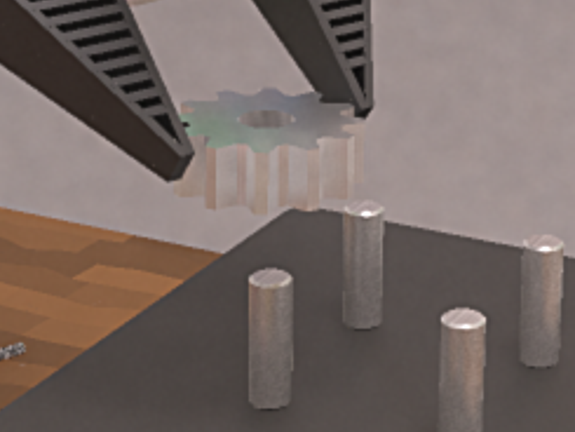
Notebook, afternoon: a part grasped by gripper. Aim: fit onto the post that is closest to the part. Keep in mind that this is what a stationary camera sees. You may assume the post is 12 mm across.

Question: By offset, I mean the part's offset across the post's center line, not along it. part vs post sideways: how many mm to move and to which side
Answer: 1.4 mm, right
